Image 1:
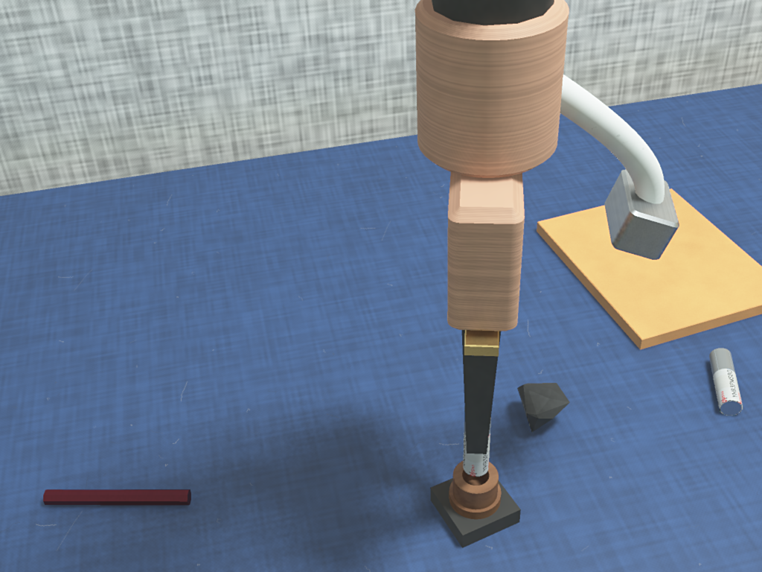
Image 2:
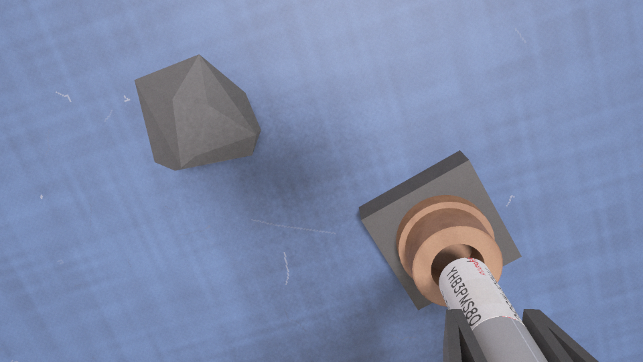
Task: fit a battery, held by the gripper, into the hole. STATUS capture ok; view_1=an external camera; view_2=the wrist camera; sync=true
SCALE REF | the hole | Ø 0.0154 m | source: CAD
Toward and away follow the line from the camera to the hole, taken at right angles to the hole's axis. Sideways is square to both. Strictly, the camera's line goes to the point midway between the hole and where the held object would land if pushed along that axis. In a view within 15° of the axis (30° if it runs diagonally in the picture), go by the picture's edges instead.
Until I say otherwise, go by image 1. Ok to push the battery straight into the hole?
Yes. It's lined up and straight, so push it straight in.
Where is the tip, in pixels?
(475, 466)
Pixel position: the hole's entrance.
(475, 475)
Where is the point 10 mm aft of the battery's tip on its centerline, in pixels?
(476, 455)
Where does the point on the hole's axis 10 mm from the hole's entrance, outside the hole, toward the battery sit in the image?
(476, 463)
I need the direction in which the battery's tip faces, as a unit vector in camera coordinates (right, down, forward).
[0.04, 0.78, 0.62]
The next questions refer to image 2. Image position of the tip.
(464, 280)
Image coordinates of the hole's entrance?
(457, 268)
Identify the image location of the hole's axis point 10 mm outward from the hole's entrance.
(466, 285)
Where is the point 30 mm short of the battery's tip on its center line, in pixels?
(499, 346)
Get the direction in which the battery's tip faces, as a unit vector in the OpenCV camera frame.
[0.00, -0.31, 0.95]
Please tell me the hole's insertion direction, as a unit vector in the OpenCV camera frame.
[0.00, -0.31, 0.95]
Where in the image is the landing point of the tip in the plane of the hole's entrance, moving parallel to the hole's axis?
(458, 268)
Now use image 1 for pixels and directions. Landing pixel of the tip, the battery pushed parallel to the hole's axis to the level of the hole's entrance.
(475, 475)
